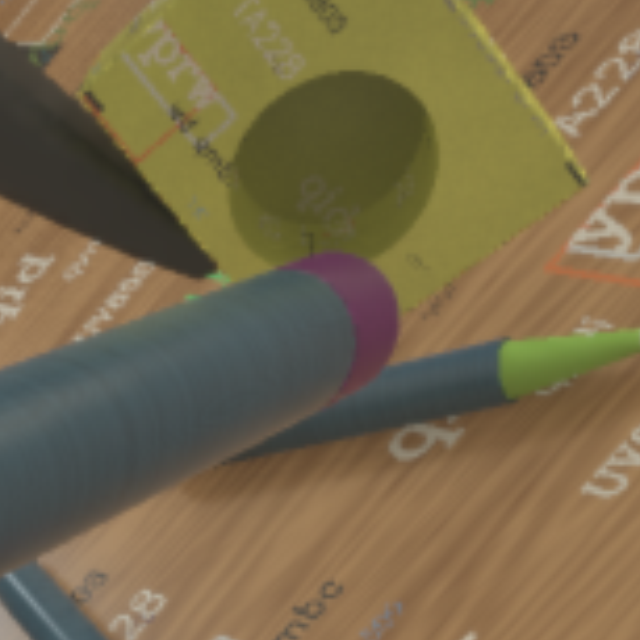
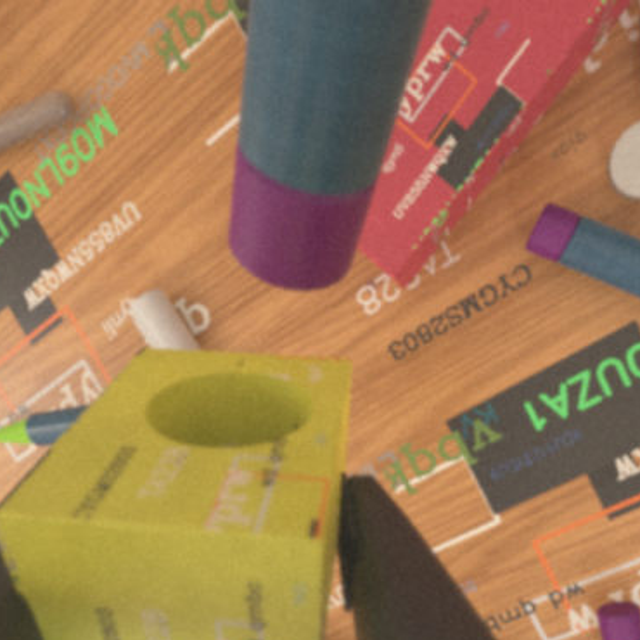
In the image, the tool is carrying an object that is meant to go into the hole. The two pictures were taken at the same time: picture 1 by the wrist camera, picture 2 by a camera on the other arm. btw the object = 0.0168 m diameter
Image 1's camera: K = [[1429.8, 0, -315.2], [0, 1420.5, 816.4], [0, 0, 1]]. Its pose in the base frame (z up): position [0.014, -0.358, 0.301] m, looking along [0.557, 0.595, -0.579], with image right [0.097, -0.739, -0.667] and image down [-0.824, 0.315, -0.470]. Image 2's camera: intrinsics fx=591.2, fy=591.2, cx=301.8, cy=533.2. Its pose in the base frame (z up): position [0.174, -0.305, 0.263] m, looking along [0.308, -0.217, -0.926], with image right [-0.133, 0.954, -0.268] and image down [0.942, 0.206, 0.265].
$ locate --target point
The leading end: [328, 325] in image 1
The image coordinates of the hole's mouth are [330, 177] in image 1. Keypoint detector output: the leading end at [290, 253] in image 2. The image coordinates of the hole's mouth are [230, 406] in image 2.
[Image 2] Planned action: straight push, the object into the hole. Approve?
No. Swing the object's tail end 9 degrees to the left and 24 degrees away from the viewer, pivoting on its leading end. Shift the object 9.0 mm to the left and 8.4 mm toward the viewer. Then slide it straight in.
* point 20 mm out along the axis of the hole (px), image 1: [334, 222]
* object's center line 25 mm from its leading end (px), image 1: [231, 368]
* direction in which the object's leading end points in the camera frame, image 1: [0.69, -0.40, 0.60]
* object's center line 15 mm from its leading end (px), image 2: [313, 135]
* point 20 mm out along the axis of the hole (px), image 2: [218, 252]
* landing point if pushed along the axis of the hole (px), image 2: [291, 379]
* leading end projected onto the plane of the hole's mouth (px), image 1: [326, 278]
